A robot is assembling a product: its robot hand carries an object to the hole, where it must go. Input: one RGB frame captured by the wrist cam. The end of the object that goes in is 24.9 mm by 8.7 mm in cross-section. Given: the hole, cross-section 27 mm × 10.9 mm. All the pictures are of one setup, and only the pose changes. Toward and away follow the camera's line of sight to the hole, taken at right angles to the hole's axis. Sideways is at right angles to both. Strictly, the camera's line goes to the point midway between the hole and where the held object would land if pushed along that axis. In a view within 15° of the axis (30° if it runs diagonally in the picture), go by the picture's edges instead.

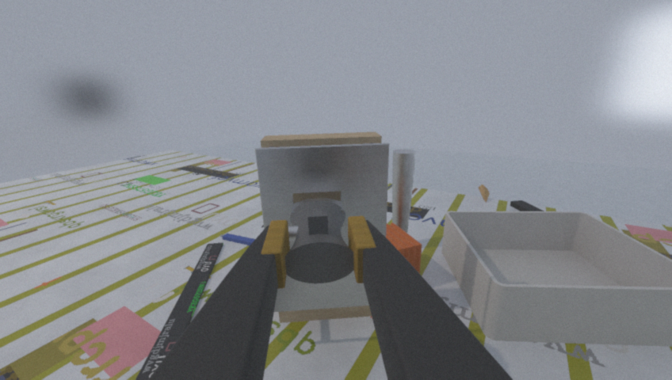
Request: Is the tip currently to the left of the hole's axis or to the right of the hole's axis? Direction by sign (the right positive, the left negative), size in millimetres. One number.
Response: 0
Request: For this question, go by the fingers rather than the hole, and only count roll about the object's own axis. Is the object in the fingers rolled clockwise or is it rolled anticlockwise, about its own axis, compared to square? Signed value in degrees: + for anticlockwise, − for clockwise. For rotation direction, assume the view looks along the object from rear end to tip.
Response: 0
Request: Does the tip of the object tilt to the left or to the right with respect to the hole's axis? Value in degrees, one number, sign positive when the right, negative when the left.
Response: 0
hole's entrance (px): [317, 201]

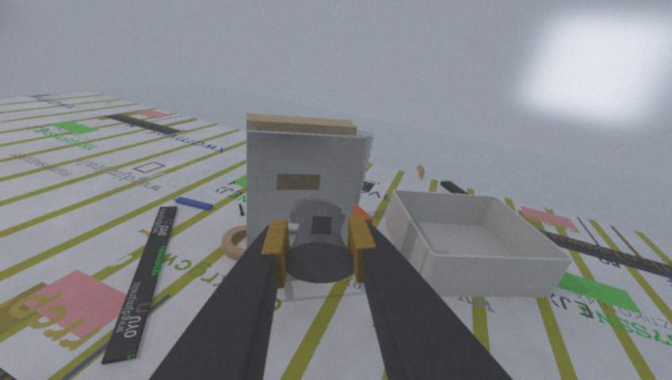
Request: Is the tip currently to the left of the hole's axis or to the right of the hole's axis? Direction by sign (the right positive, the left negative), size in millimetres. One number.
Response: 7
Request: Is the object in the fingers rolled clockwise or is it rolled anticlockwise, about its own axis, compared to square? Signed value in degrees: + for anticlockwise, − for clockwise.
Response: -7
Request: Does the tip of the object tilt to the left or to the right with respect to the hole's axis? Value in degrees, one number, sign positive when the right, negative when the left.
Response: 7
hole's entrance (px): [298, 182]

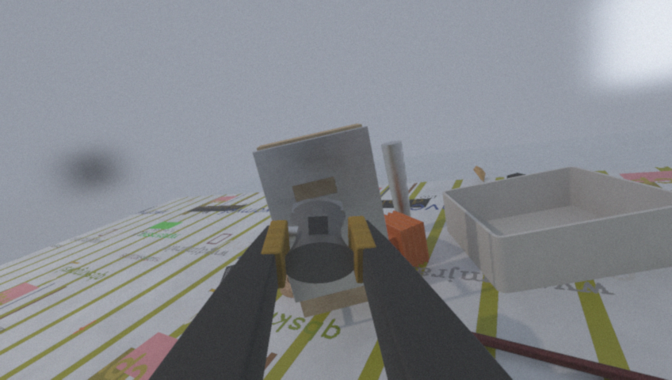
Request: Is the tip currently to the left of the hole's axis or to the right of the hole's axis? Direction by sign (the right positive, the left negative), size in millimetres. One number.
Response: 0
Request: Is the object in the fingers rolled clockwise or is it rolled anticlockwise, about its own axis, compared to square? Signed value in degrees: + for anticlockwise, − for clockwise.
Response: 0
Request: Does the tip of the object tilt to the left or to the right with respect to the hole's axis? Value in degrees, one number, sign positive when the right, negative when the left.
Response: 2
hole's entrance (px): [315, 189]

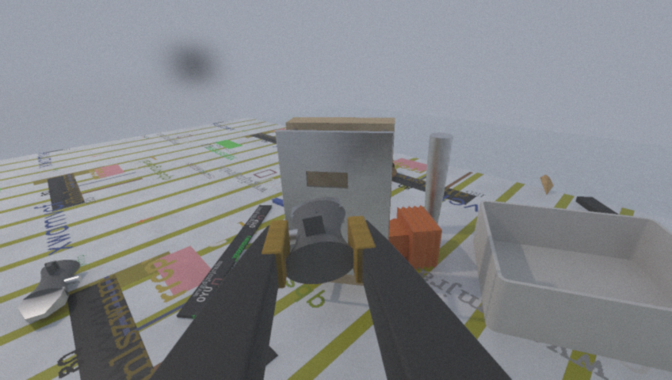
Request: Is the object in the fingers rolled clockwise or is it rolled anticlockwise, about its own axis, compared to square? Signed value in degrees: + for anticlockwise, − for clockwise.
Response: 9
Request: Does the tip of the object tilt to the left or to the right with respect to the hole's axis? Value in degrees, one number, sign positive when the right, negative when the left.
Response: -11
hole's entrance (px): [326, 179]

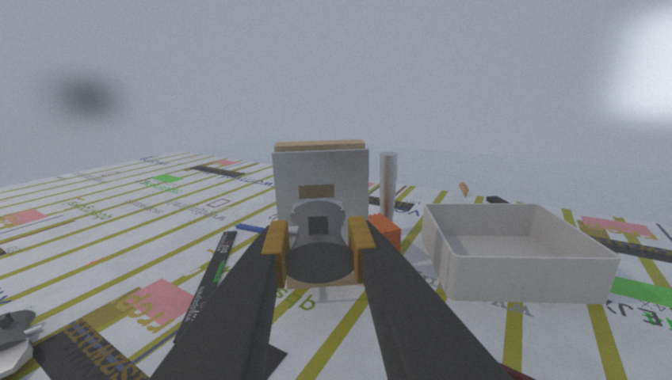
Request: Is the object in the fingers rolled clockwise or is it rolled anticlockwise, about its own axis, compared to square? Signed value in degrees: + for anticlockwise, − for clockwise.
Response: 0
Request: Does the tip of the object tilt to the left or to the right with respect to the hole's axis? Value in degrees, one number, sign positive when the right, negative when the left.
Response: 0
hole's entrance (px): [316, 191]

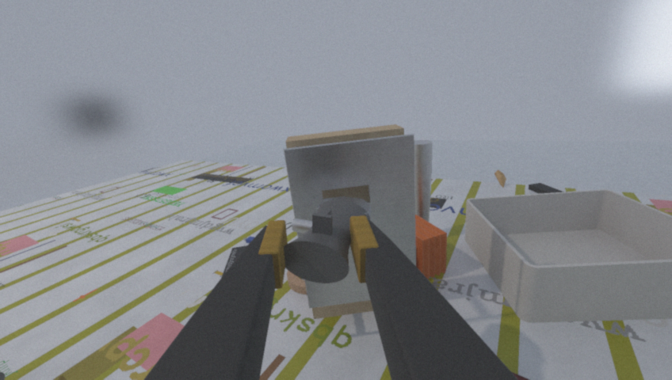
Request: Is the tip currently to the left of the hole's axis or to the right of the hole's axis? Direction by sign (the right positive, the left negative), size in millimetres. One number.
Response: 3
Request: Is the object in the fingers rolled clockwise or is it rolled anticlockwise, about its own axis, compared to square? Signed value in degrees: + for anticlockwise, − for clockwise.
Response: -2
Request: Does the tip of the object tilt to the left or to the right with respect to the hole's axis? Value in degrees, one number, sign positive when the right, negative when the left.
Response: 21
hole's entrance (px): [346, 196]

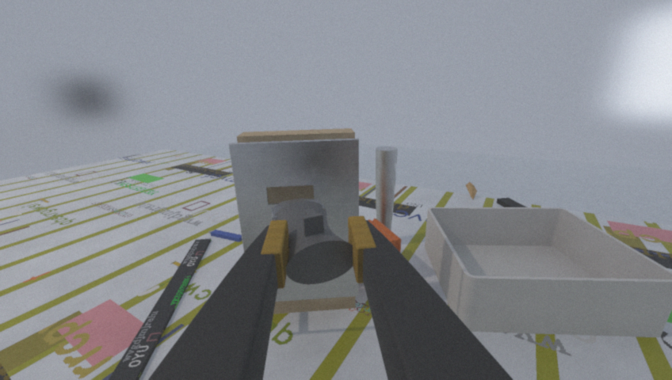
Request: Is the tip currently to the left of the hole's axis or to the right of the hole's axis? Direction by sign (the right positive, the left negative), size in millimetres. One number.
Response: 2
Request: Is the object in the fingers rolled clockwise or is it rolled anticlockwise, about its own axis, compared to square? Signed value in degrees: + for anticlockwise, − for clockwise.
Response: 2
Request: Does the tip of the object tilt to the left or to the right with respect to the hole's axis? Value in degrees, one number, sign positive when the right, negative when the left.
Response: -14
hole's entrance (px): [290, 194]
